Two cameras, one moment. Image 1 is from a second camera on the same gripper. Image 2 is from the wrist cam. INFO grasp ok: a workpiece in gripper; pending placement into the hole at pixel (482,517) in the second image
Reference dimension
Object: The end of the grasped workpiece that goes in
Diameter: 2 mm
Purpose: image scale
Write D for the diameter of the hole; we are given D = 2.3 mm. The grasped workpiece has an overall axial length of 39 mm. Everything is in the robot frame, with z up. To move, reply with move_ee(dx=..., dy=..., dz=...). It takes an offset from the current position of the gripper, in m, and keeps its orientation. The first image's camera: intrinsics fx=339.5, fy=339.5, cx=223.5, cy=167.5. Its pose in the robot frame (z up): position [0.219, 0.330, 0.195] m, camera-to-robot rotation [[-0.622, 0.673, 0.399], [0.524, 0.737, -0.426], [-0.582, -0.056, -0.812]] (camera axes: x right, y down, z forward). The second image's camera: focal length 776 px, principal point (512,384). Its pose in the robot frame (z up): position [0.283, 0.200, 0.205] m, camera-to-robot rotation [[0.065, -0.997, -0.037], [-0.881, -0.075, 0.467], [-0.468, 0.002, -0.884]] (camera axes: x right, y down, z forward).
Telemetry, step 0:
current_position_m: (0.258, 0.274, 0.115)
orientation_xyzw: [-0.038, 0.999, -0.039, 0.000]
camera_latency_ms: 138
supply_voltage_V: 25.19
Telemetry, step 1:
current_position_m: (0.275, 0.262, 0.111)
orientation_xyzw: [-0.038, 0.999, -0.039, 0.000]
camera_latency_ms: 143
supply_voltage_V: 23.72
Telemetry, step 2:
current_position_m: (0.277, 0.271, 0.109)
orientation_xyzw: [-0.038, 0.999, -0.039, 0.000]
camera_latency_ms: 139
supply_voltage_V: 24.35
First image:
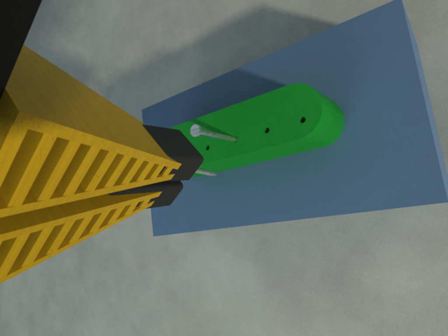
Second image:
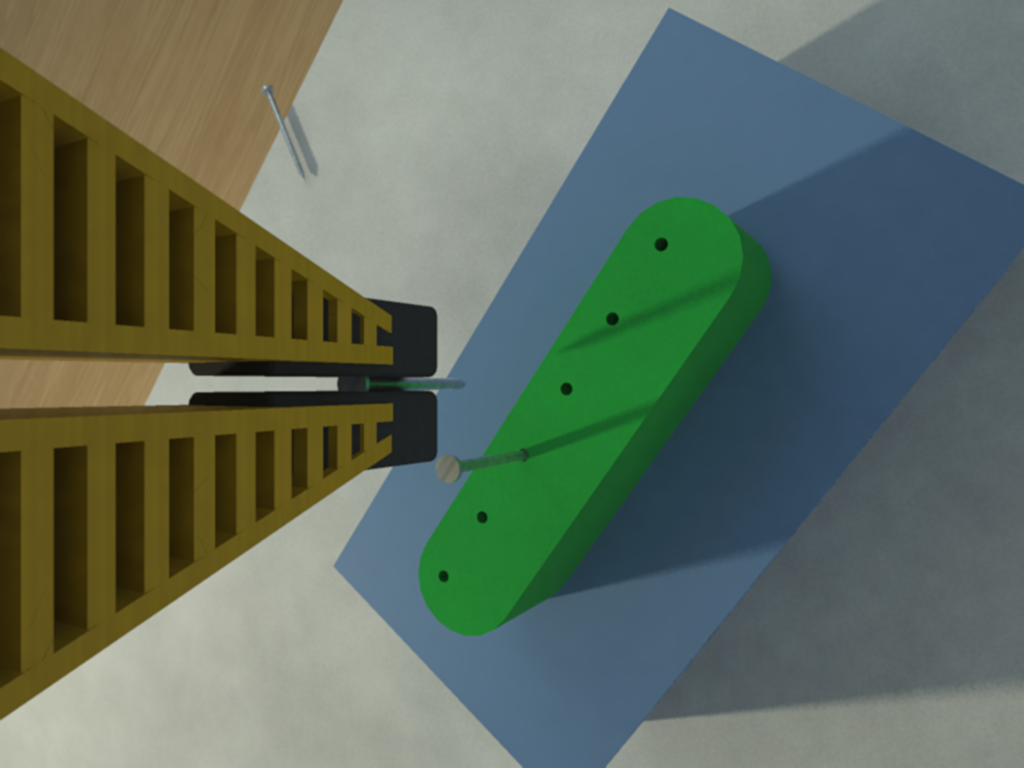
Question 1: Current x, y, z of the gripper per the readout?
(0.277, 0.271, 0.109)
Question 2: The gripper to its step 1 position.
move_ee(dx=-0.002, dy=-0.009, dz=0.002)
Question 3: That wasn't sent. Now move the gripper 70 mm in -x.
move_ee(dx=-0.070, dy=0.000, dz=0.000)
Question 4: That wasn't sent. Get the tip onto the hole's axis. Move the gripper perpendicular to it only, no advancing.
move_ee(dx=-0.025, dy=-0.001, dz=0.000)
